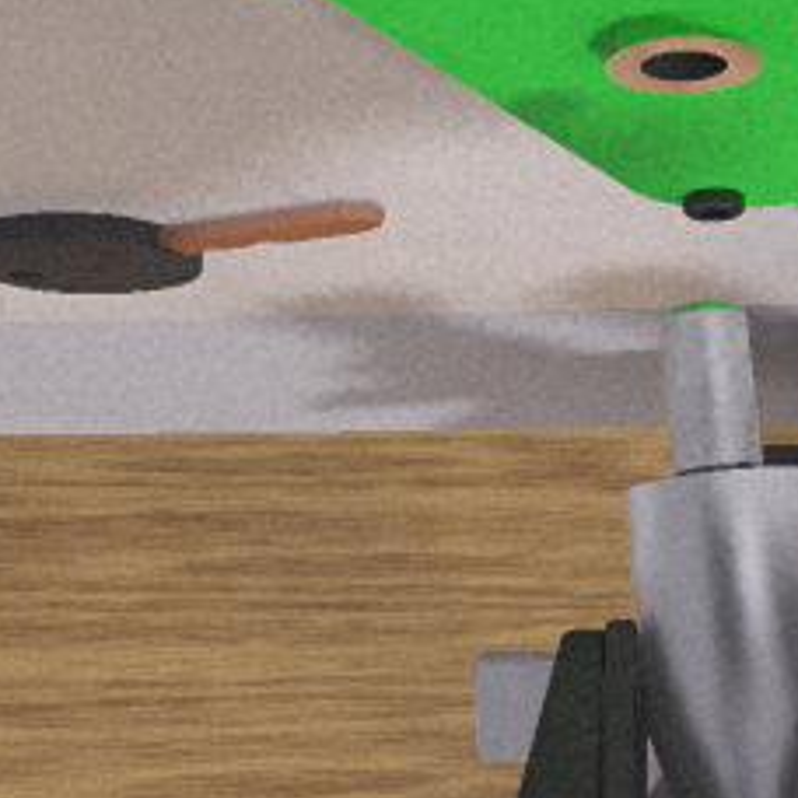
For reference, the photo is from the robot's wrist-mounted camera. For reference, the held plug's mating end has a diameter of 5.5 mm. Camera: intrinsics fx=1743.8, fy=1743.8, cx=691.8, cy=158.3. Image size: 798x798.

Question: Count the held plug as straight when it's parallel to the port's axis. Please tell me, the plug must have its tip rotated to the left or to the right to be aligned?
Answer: To the right.
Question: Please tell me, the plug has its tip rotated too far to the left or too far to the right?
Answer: Too far to the left.
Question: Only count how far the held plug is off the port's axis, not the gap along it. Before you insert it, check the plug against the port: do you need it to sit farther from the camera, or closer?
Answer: Closer
